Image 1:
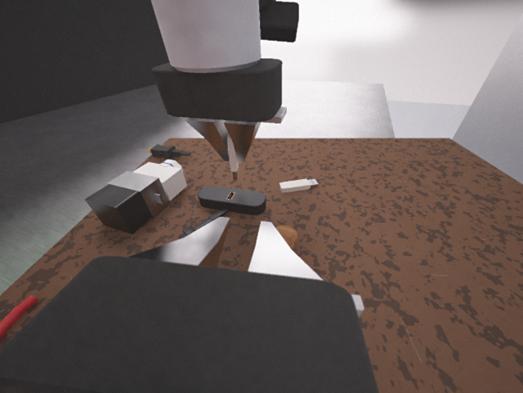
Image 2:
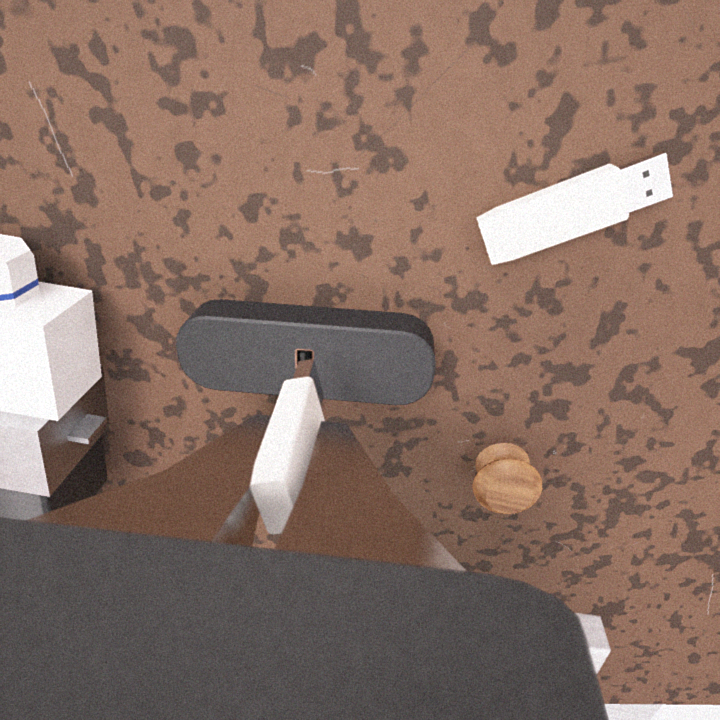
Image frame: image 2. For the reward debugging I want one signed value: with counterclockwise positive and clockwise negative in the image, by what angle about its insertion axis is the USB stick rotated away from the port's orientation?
14.5°
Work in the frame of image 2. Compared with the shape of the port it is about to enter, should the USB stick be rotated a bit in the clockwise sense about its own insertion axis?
Yes
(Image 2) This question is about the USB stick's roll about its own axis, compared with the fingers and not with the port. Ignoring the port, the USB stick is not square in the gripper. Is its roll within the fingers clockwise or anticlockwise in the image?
Anticlockwise
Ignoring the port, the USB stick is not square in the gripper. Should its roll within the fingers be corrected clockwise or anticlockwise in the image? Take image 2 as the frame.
Clockwise
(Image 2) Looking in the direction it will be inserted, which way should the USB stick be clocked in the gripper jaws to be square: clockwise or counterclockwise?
Clockwise
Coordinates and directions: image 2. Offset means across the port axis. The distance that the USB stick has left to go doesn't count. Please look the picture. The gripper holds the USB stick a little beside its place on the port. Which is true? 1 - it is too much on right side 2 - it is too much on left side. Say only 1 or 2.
1
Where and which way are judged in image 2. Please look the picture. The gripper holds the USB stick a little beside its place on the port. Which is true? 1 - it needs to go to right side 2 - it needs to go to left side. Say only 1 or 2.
2
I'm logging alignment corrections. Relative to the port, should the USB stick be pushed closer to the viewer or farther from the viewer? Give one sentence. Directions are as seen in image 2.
It should be pushed farther from the viewer.
